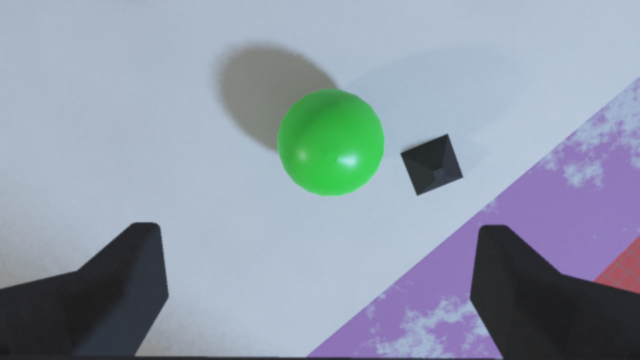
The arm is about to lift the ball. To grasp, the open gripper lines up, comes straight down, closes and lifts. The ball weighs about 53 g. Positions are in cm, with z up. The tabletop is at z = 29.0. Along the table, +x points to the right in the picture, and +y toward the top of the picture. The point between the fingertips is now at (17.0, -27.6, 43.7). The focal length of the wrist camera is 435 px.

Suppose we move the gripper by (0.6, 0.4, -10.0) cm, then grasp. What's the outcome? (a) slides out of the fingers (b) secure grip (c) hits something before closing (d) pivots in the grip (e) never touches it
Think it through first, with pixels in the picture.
Open fingertips: (247, 149) and (417, 151)
Their height above the table: 4.7 cm
Way in: clear.
The fingers overlap it by 0.8 cm from their tips.
They meet a corner or a slope.
That's too steep for friction to hold.
Answer: a

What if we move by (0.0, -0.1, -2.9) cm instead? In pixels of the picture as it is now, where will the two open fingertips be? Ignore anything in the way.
(195, 218) and (443, 220)

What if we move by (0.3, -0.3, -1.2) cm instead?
(191, 250) and (470, 252)
